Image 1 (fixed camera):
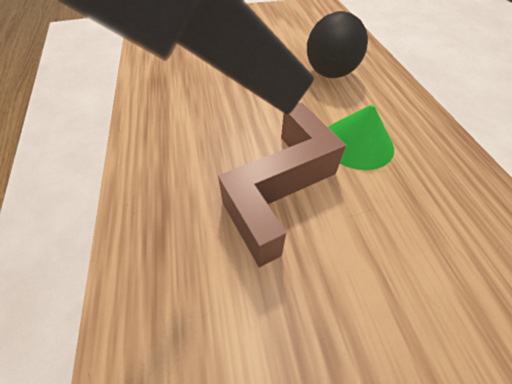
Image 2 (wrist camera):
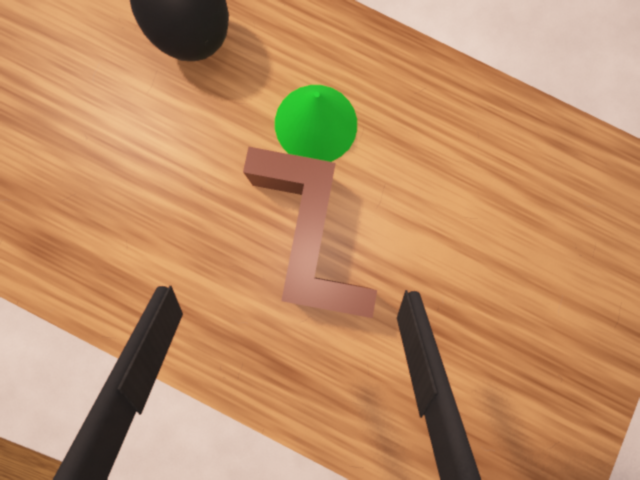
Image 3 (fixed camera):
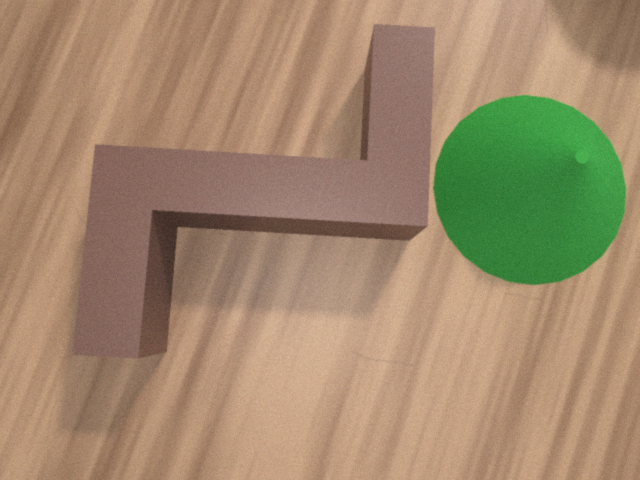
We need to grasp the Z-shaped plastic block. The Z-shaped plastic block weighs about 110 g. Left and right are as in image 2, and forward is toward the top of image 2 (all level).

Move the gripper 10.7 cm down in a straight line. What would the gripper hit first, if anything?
The Z-shaped plastic block
